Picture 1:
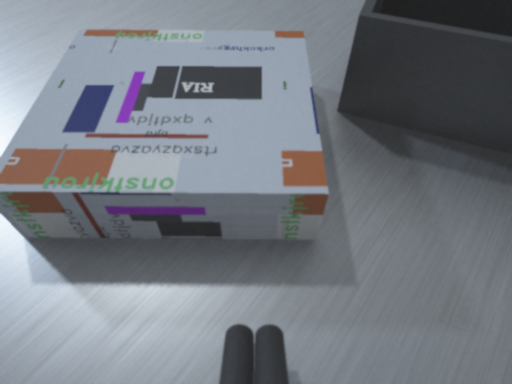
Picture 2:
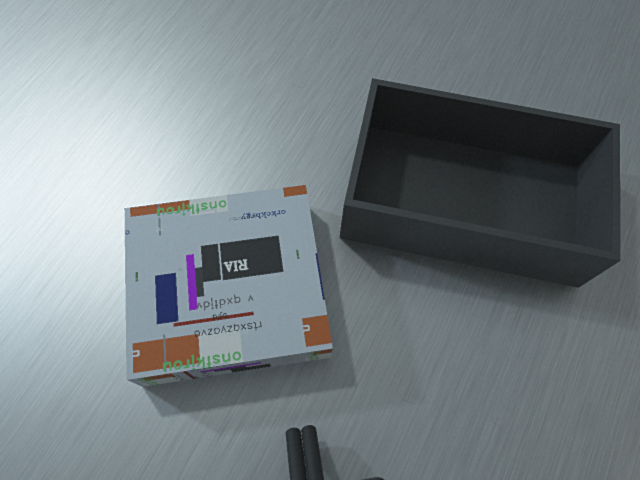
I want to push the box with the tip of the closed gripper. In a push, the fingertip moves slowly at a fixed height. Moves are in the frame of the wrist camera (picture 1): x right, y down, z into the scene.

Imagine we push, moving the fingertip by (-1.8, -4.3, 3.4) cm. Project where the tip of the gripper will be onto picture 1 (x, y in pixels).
(206, 183)

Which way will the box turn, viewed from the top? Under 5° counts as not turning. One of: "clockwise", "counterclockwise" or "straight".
straight

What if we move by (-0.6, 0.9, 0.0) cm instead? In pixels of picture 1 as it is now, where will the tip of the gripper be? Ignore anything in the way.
(231, 373)

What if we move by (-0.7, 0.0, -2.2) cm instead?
(222, 383)
